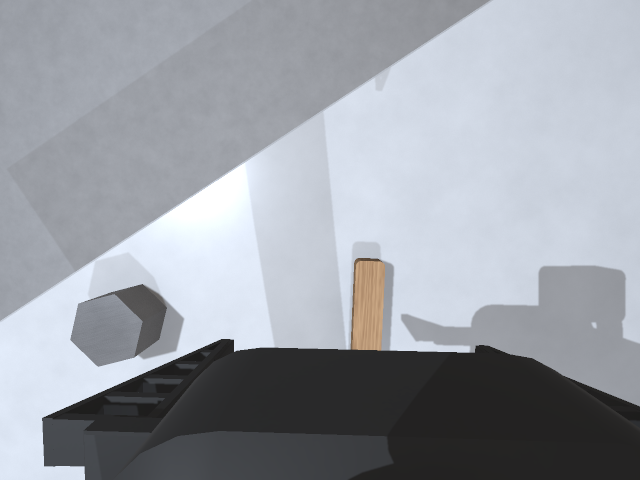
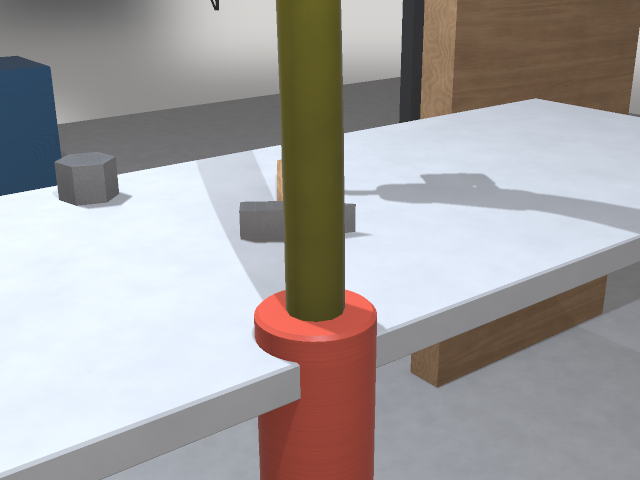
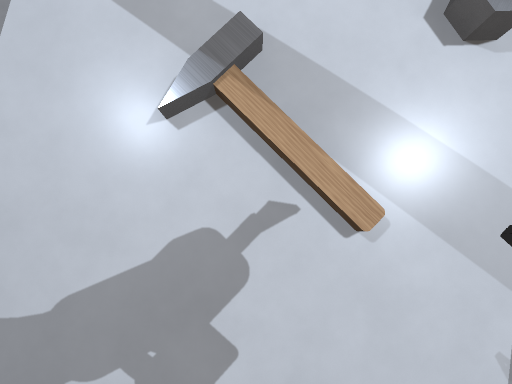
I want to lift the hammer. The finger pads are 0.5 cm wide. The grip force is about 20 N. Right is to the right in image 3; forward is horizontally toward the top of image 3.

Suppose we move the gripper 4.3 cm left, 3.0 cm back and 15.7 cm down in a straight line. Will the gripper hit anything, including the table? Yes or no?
No
